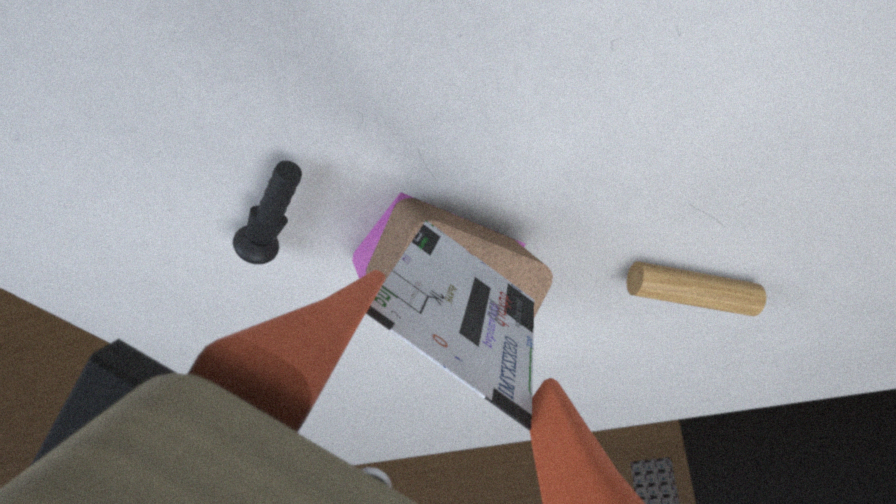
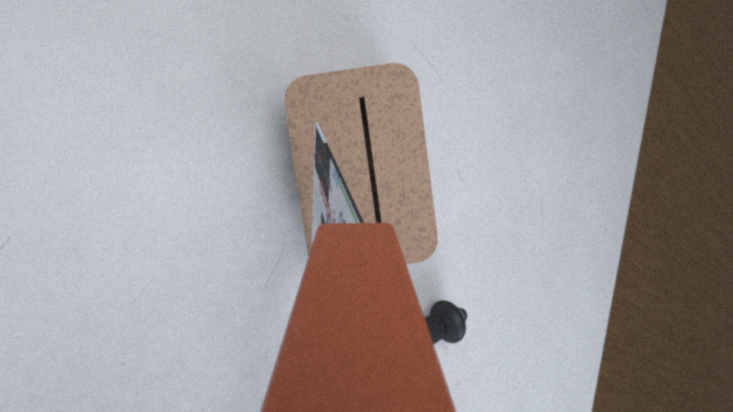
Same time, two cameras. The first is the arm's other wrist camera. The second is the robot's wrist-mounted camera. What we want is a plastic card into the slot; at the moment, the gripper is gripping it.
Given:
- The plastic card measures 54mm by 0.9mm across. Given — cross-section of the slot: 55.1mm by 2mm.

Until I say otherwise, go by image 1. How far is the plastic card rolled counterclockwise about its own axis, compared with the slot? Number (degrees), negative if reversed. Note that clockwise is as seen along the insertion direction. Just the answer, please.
-10

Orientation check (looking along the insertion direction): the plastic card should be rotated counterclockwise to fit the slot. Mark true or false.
True

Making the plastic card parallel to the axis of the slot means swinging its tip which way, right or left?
left

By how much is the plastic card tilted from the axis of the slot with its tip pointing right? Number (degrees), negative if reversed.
24

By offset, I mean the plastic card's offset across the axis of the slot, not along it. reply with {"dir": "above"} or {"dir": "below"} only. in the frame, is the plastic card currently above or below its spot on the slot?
{"dir": "above"}

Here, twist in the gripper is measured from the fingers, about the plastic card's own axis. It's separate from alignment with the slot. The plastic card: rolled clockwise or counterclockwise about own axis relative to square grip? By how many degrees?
clockwise, 4°
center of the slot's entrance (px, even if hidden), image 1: (461, 297)
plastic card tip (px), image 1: (480, 260)
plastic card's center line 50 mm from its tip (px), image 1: (465, 313)
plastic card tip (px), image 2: (314, 203)
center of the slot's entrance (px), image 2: (372, 176)
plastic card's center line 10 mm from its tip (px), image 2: (318, 217)
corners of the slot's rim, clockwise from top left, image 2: (358, 98), (364, 97), (385, 251), (380, 252)
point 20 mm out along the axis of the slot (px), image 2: (373, 178)
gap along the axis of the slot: 12.0 mm
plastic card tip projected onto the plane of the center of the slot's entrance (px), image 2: (317, 199)
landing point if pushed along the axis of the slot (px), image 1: (470, 251)

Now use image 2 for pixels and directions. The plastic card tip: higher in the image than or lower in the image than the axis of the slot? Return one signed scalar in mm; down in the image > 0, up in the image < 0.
8.2

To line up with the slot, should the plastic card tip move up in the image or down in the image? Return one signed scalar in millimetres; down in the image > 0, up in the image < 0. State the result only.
-8.2
